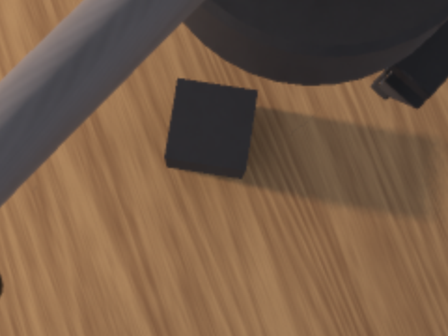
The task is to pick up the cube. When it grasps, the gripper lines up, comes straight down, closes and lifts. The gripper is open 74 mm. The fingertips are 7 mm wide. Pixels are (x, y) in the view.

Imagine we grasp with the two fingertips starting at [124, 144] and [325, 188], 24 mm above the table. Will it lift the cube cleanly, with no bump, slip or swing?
Yes
